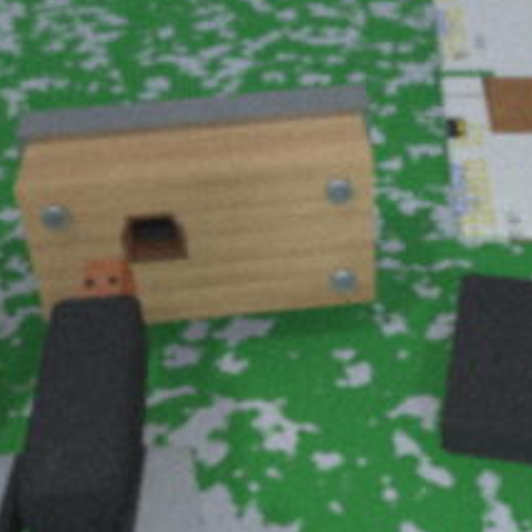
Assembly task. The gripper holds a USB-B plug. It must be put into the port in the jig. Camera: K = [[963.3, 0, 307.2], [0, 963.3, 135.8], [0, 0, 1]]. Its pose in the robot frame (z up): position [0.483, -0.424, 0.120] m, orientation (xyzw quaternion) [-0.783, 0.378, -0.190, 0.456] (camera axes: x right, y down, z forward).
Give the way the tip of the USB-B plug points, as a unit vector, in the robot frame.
[0.70, 0.71, 0.00]
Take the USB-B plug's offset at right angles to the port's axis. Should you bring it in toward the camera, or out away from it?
In toward the camera
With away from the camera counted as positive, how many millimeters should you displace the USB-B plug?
-3.4 mm
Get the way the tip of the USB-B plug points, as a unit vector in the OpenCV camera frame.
[-0.09, -0.51, 0.86]
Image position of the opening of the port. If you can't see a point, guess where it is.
[153, 238]
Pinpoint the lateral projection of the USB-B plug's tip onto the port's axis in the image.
[152, 262]
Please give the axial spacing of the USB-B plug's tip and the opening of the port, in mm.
6.3
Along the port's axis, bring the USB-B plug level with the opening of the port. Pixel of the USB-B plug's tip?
[111, 252]
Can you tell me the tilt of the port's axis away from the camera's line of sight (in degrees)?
37
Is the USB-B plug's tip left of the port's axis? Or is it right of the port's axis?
left
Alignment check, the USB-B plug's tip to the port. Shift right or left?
right
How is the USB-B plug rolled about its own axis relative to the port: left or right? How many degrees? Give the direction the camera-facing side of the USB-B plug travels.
0 deg
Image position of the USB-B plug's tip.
[108, 276]
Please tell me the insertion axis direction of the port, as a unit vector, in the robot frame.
[0.70, 0.71, 0.00]
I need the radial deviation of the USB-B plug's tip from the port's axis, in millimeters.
7.3
